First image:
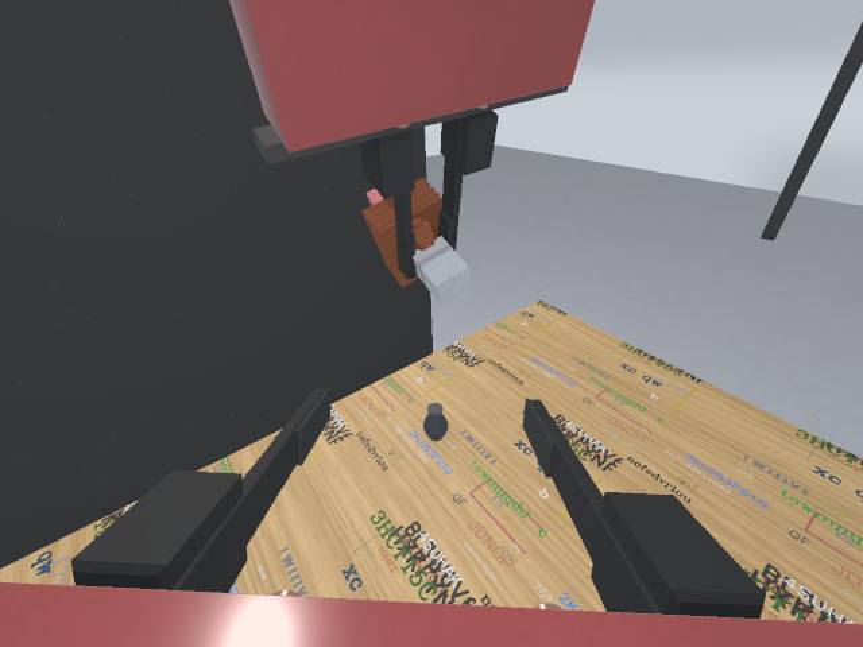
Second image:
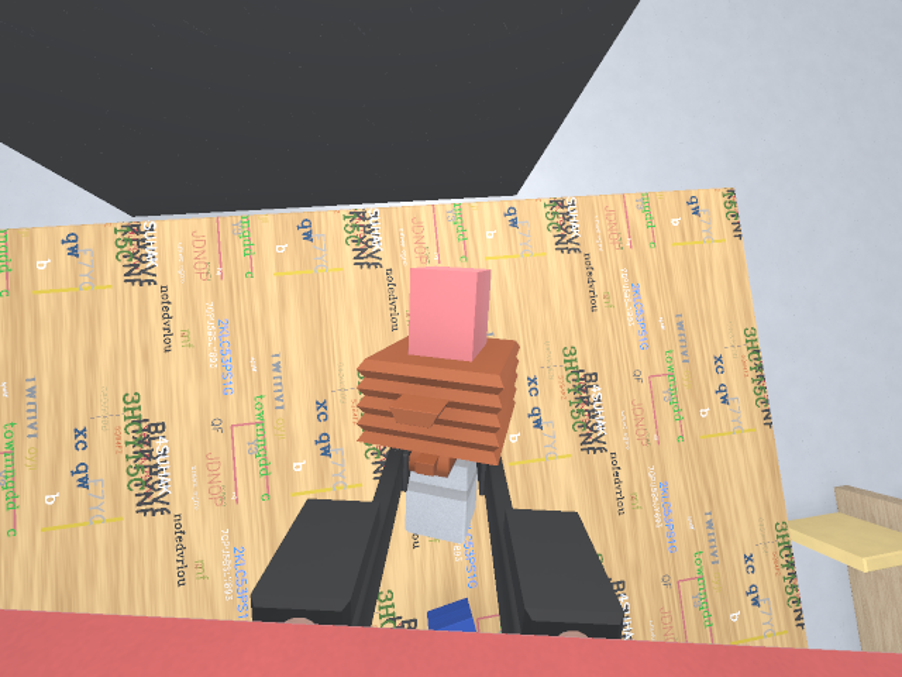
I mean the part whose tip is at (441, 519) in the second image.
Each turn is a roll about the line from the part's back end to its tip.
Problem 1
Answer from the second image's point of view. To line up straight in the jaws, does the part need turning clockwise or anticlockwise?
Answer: Anticlockwise
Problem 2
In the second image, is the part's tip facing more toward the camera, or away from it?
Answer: Away
